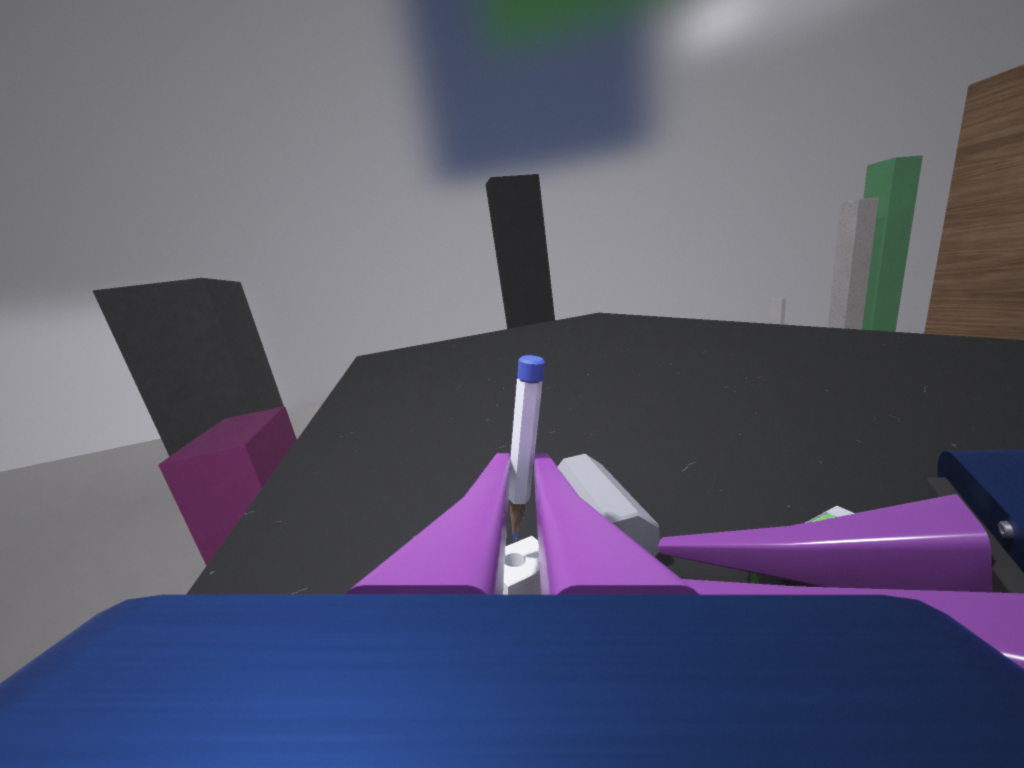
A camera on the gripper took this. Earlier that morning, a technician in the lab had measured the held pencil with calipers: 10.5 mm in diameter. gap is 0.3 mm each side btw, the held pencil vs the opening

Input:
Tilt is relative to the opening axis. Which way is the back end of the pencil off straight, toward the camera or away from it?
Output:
Toward the camera, by 8.5°.
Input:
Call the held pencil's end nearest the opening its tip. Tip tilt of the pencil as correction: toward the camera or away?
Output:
As correction, the tip should be tilted 8.5° toward the camera.
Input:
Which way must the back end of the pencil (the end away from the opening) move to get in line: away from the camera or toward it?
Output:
Away from the camera
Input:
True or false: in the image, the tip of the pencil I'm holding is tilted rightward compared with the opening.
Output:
False
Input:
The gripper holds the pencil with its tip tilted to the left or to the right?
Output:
The tip is tilted to the left.
